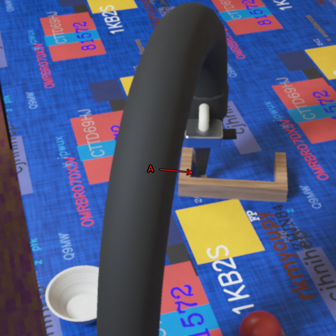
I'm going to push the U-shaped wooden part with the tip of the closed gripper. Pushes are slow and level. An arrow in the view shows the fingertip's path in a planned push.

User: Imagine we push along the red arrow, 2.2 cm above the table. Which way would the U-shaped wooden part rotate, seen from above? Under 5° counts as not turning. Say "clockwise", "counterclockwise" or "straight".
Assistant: straight
